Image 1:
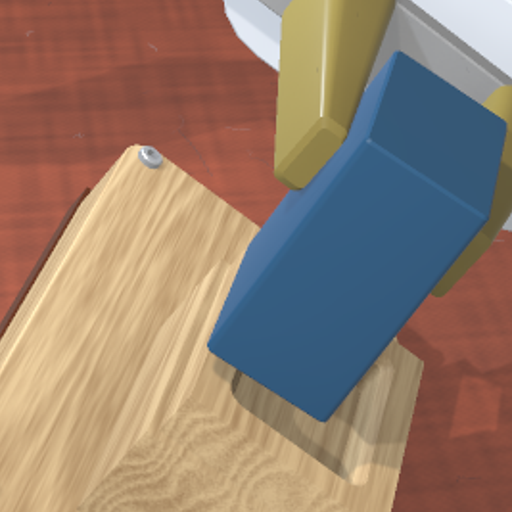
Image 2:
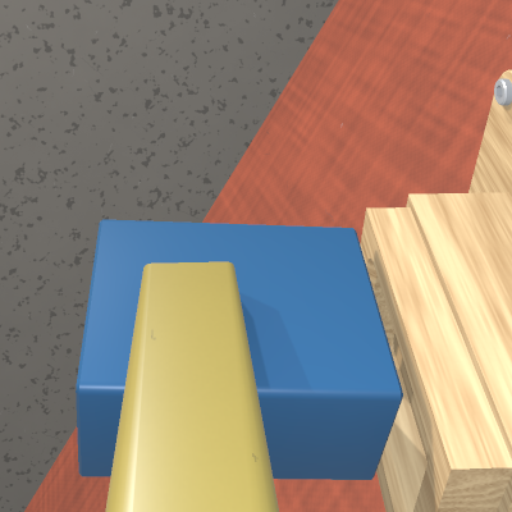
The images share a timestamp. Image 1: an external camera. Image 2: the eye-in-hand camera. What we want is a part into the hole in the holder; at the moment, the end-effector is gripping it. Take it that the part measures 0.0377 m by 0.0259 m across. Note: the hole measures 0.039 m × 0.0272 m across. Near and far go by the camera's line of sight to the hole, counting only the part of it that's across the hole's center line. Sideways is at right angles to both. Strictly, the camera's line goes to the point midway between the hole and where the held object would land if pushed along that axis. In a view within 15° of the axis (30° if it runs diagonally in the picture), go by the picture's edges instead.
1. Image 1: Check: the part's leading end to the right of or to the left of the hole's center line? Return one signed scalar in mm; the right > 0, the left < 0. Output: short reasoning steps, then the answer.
Leading end at x=285, y=331, hole at x=316, y=377
Gap along the axis ≈ 5.1 mm
Pushed straight in, it lands at x=268, y=349
Its miss has a component of 54.3 px to the left
Scale that way ≈ 5.32 px/mm
Offset = 54.3 / 5.32 = 10.2 mm
Final answer: -10.2
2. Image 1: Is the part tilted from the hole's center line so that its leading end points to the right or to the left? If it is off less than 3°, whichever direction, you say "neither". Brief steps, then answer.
Leading end at x=285, y=331
50 mm back along its center line: x=433, y=139
If it were straight, that would be at x=449, y=150
The difference has a component of 18.7 px to the left
At about 5.57 px/mm, that's 18.7 / 5.57 = 3.4 mm
Its rear end leans asin(3.4 / 50) = 4° that way, so its leading end points to the right
Final answer: Right
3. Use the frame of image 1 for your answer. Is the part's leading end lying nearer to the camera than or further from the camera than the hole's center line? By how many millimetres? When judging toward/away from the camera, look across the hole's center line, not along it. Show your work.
Image 1: leading end at x=285, y=331, hole at x=316, y=377
Image 2: leading end at x=363, y=345, hole at x=384, y=387
Let g be the gap along the axis, d the offset away from image 1's camera, and s the offset to the right in image 1
s ≈ -10.2 mm
In image 1 it looks 2.0 mm out along the axis: 0.85 g + 0.53 d + 0.01 s = 2.0
In image 2 it looks -7.4 mm across the axis (down is positive): 0.94 d + 0.33 s = -7.4
Solving: g = 5.1 mm, d = -4.3 mm
Final answer: 4.3 mm nearer
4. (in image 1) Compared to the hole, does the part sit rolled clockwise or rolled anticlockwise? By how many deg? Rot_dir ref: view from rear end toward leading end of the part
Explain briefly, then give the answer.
Across its leading end, its midline runs from x=229, y=295 to x=339, y=366
Matched to the hole, that would run from x=229, y=296 to x=339, y=366
So it's rolled about 0°
Final answer: 0°
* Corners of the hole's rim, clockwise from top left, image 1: x=279, y=282, x=387, y=361, x=356, y=481, x=237, y=395
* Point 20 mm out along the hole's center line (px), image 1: x=380, y=308
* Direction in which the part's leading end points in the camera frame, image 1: [-0.57, 0.76, 0.30]
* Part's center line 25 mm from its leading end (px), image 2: x=235, y=341
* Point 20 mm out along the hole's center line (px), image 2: x=284, y=389
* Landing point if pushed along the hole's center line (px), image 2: x=390, y=344
